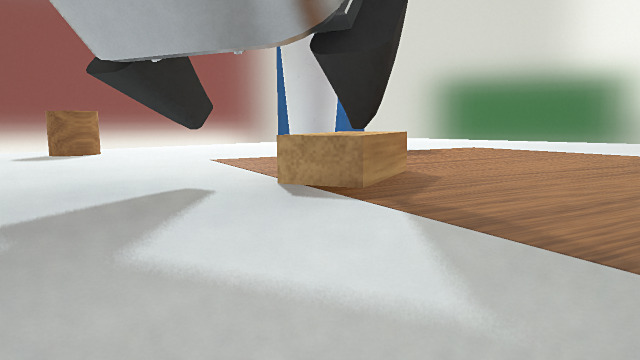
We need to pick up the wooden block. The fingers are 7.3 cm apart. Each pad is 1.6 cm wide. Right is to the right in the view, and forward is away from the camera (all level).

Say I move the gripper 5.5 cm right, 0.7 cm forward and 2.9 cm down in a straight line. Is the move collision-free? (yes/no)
no
